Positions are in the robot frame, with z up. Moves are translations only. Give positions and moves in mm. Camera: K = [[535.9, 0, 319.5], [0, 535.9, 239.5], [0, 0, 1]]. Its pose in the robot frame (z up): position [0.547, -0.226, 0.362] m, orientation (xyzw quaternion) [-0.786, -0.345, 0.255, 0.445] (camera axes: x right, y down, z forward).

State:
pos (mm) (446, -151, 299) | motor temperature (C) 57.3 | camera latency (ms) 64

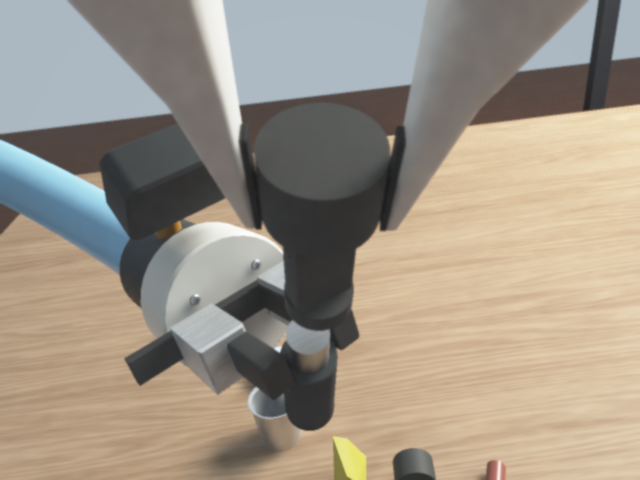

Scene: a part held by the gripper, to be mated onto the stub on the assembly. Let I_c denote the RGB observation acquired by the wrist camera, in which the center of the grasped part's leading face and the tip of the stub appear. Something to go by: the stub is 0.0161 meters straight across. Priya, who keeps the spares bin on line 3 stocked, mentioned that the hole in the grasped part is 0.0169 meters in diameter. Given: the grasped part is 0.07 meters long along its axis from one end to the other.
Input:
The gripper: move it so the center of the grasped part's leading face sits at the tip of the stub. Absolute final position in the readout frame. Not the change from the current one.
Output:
(434, -149, 278)

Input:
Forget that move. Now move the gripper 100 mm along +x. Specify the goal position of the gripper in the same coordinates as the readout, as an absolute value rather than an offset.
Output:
(546, -151, 299)
